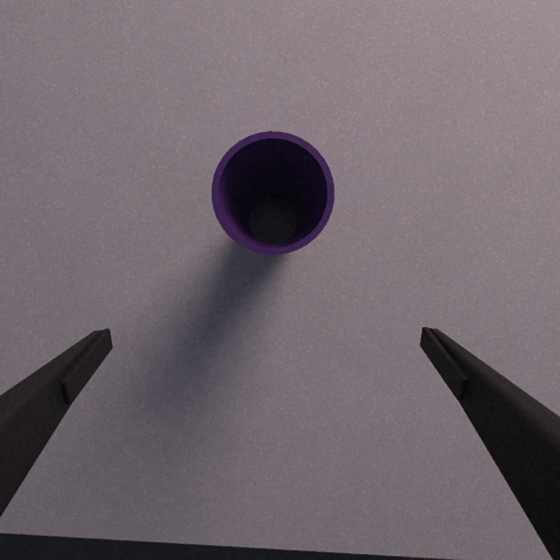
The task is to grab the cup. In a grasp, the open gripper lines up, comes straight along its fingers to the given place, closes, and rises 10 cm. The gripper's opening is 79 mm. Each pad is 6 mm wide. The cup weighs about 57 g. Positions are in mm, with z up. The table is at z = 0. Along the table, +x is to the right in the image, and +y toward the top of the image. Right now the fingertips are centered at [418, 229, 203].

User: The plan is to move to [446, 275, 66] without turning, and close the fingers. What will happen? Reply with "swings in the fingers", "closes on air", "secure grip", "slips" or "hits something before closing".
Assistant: hits something before closing
